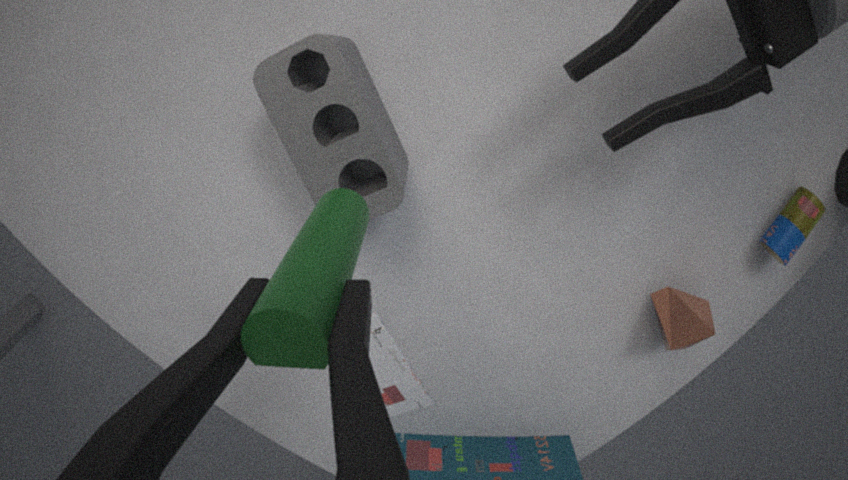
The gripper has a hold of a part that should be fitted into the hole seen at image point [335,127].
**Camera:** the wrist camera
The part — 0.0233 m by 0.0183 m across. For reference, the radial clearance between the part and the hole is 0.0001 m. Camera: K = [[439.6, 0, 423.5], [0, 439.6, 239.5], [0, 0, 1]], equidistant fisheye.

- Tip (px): [342, 214]
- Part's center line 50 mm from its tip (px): [317, 270]
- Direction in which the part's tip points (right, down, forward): [0.00, -0.42, 0.91]
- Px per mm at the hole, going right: 2.0
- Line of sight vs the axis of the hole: 15°
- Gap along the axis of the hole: 40.7 mm
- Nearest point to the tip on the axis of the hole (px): [316, 145]
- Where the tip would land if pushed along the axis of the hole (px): [356, 184]
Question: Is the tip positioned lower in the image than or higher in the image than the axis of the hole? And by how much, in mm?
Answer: Lower, 30.1 mm
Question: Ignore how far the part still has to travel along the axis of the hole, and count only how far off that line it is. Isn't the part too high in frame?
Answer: No
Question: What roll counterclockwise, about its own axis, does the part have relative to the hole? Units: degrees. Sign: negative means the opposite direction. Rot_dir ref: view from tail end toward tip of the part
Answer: -23
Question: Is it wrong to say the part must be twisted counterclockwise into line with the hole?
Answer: No
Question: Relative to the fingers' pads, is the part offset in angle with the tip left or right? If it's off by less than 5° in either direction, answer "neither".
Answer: neither
